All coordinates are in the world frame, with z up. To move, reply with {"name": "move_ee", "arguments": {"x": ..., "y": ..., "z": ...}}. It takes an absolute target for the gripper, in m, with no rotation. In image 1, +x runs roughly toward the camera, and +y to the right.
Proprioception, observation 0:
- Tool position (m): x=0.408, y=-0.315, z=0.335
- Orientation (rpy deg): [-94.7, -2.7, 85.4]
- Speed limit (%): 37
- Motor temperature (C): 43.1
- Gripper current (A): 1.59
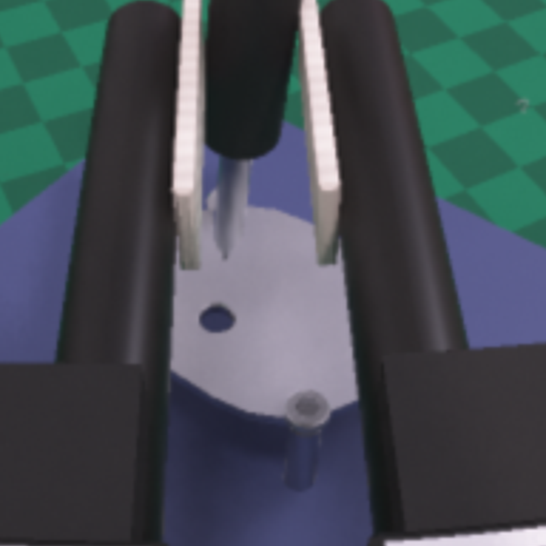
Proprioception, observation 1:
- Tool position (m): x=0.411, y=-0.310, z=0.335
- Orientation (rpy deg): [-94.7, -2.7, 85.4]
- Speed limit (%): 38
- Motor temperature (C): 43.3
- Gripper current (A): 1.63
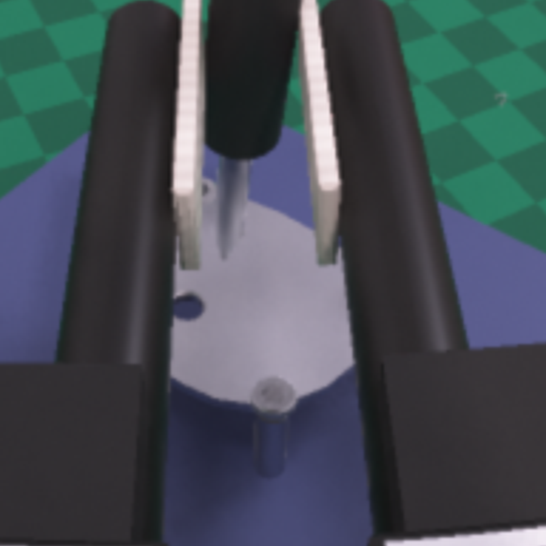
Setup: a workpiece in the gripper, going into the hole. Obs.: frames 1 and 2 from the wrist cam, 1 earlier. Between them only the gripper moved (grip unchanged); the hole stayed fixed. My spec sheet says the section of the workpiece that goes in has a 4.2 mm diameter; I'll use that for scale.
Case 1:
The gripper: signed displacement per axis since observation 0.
x=0.003, y=0.005, z=0.000

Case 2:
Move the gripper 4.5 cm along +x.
{"name": "move_ee", "arguments": {"x": 0.456, "y": -0.310, "z": 0.335}}
